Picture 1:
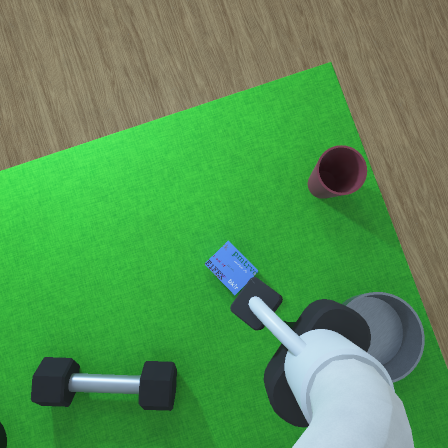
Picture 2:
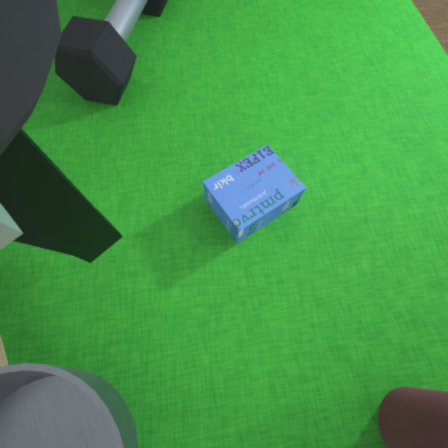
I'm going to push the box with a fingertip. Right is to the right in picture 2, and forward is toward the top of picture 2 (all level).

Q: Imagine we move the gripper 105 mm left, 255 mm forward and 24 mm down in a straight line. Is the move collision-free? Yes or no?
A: No
